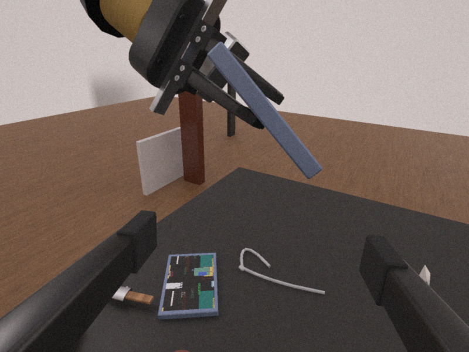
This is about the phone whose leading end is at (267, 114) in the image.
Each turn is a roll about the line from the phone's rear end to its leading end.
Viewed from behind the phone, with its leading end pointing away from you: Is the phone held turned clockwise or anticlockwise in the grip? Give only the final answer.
Anticlockwise
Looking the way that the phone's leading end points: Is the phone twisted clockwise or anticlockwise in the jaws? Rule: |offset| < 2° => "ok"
Anticlockwise
